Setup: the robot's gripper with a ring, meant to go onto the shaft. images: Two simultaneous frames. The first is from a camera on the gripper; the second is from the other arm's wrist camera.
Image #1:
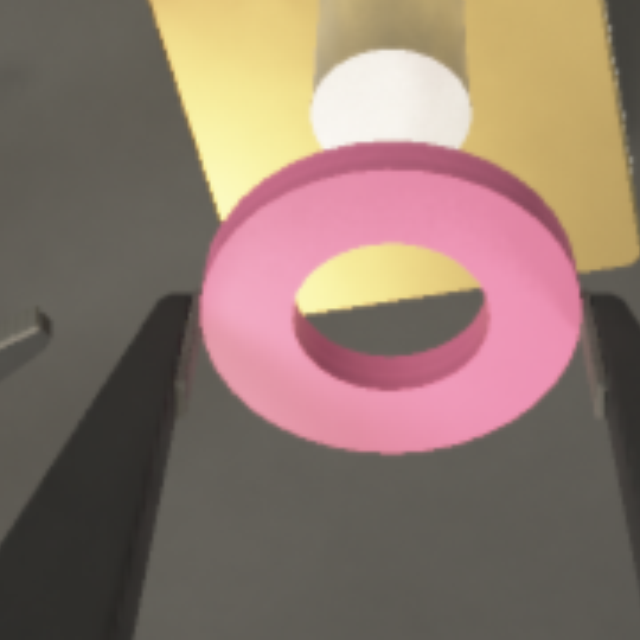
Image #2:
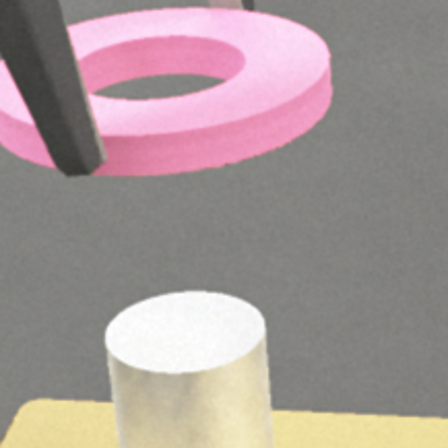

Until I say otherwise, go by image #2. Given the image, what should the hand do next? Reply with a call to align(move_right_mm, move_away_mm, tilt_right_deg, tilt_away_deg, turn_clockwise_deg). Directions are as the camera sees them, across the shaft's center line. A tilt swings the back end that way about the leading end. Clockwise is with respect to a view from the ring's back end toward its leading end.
align(0.2, -0.1, 0, 0, 0)
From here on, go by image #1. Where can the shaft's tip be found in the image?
(390, 115)
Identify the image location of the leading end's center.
(390, 286)
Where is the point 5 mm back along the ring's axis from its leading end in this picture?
(391, 318)
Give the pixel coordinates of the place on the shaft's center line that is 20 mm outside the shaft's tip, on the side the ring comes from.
(390, 218)
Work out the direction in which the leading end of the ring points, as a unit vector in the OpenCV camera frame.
[-0.01, -0.49, 0.87]
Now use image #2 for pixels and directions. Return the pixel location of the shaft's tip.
(184, 330)
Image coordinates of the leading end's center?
(160, 106)
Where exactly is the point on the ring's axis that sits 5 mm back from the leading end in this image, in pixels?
(157, 68)
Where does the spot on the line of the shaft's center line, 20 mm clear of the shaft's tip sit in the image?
(171, 192)
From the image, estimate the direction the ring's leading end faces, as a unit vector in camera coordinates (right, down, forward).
[0.10, 0.91, 0.40]
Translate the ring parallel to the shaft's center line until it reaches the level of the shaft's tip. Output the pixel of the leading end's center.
(183, 330)
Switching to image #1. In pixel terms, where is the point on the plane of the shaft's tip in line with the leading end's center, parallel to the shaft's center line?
(390, 113)
